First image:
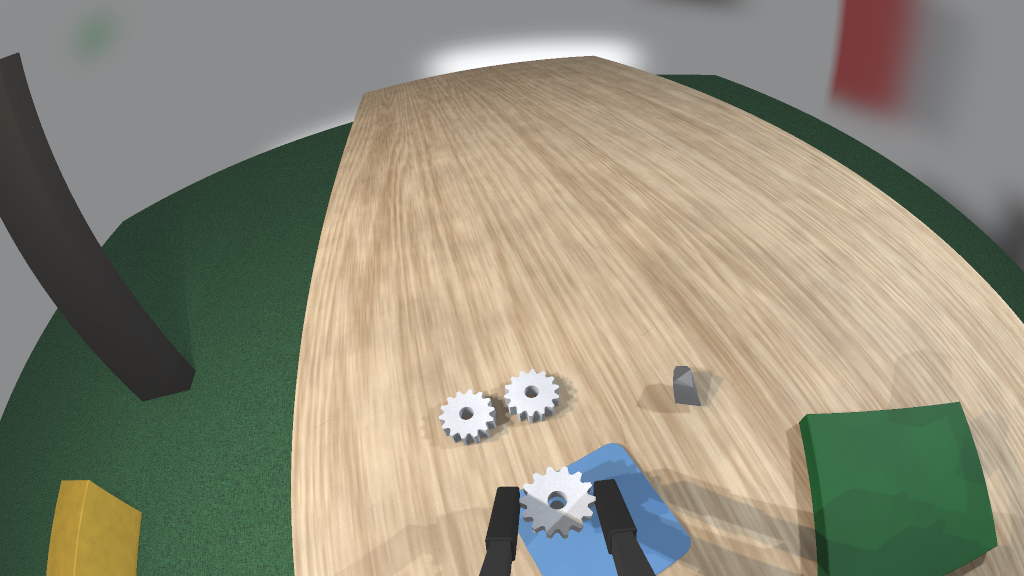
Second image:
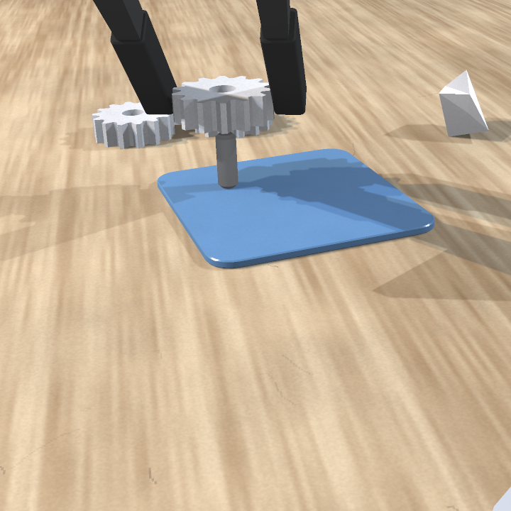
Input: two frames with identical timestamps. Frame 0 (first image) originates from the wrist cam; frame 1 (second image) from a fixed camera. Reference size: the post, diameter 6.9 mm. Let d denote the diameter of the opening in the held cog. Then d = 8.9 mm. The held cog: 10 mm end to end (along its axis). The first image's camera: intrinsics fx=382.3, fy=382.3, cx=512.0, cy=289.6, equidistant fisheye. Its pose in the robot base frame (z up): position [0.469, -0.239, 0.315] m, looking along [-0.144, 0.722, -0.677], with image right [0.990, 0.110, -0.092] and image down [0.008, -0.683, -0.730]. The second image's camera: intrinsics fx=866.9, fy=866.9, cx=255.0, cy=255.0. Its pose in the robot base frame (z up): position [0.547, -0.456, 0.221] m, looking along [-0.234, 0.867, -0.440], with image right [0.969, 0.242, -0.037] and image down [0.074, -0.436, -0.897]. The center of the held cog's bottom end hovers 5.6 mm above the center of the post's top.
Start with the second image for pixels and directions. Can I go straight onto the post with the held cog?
No. Move the held cog 1 mm farther from the camera. Then guide it straight on.
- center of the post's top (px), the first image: [556, 506]
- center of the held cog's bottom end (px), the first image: [557, 505]
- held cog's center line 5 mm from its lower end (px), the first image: [557, 502]
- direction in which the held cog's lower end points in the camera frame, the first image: [0.09, 0.73, 0.68]
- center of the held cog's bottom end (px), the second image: [224, 118]
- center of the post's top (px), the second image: [225, 133]
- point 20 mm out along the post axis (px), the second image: [222, 73]
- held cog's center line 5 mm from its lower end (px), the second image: [223, 103]
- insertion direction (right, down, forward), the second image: [0.04, 0.90, 0.44]
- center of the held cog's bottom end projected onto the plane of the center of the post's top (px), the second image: [225, 134]
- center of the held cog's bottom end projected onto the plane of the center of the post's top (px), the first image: [557, 508]
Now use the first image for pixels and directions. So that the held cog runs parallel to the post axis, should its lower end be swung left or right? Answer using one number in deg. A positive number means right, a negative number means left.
0
